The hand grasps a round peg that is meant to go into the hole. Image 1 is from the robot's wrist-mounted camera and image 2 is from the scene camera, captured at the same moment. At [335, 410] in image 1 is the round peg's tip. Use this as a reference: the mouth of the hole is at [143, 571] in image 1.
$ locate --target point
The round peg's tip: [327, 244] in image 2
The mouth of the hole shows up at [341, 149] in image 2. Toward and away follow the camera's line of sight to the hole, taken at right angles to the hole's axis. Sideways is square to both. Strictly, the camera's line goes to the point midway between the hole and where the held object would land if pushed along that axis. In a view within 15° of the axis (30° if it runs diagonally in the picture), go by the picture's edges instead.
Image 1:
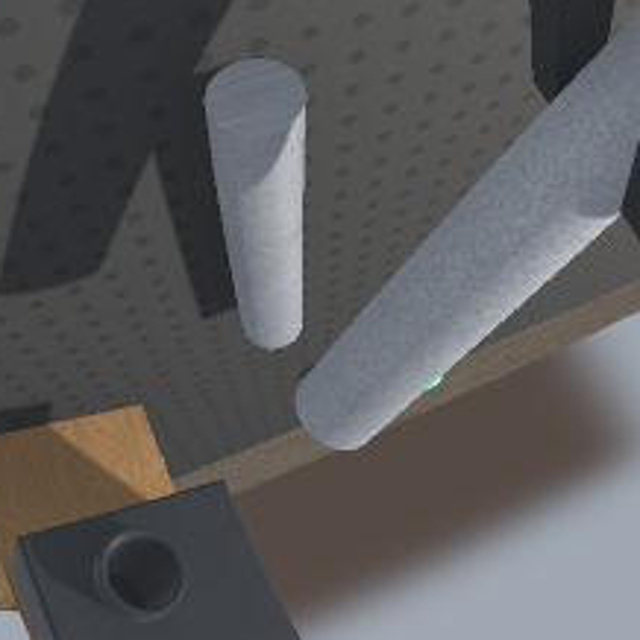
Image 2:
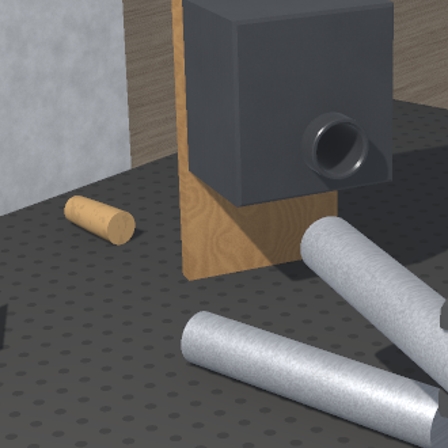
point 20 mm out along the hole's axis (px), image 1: [159, 551]
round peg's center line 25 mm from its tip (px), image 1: [394, 350]
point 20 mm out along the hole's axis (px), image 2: [367, 164]
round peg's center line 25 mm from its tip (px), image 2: [362, 273]
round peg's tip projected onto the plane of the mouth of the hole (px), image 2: [251, 189]
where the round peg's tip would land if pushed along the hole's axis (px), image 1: [246, 499]
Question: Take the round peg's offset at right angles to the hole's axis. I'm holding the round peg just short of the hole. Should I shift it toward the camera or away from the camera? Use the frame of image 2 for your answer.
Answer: I should shift it away from the camera.
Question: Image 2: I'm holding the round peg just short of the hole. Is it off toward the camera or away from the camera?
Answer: It's off toward the camera.
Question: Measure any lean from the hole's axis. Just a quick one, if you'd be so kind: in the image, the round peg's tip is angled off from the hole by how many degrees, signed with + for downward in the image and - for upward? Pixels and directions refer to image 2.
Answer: -2°
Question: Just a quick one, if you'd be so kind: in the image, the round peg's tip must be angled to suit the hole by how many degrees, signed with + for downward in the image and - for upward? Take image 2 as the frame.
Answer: +2°
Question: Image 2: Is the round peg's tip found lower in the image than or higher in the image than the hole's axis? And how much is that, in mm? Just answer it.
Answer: 29.5 mm lower
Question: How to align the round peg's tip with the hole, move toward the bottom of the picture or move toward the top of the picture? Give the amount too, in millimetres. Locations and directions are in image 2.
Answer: 29.5 mm up
